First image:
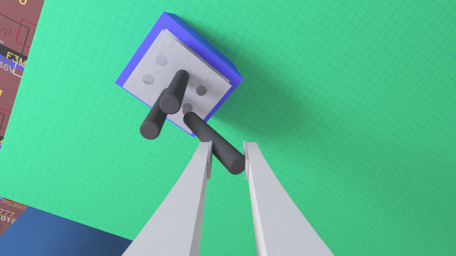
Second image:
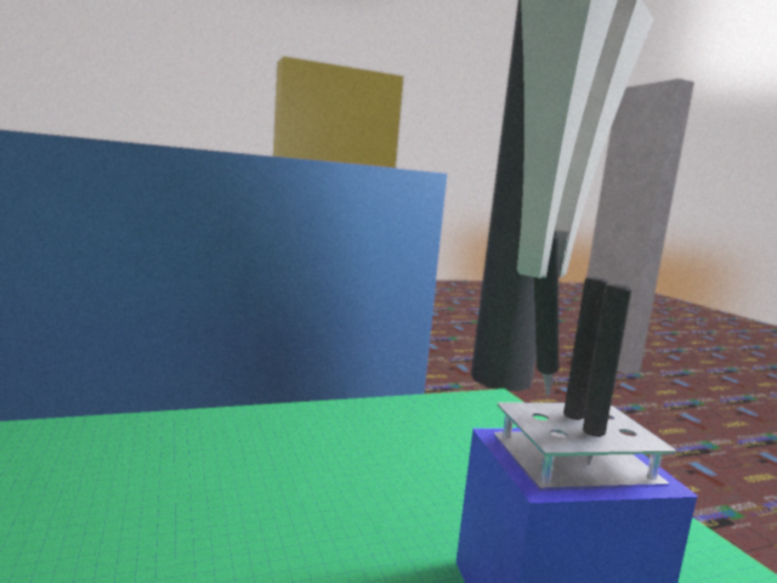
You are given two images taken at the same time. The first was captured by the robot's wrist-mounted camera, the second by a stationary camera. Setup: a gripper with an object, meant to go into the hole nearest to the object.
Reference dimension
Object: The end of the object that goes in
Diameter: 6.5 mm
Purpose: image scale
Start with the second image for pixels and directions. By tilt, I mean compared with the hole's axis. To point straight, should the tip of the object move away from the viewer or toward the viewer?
toward
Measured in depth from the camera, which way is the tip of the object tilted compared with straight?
Away from the camera
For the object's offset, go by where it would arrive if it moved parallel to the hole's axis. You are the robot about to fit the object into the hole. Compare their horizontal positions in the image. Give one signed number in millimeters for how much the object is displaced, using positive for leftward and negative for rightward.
-2.2 mm
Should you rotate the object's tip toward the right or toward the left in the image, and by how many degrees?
Toward the left, 7°
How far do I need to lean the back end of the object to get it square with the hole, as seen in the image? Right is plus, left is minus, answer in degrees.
7°
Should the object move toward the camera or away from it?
toward
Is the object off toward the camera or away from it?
away
